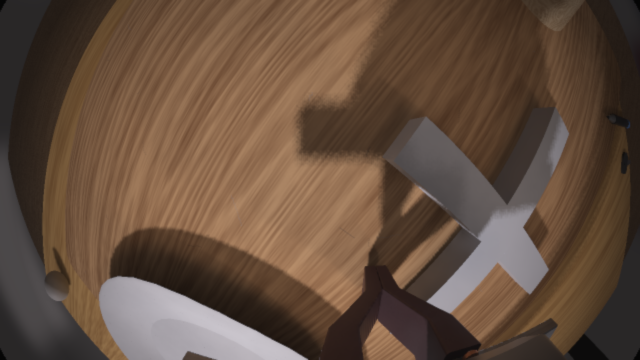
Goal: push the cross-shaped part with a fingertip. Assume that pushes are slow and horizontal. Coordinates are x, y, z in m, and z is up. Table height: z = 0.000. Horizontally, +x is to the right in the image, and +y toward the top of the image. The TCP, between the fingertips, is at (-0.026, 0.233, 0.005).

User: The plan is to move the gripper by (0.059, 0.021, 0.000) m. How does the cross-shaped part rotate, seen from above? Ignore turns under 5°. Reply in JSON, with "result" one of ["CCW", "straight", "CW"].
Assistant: {"result": "CCW"}

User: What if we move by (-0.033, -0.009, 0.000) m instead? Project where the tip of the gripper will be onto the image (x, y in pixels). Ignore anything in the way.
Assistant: (309, 294)

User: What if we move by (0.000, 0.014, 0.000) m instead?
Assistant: (376, 260)

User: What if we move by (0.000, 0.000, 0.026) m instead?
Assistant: (382, 316)
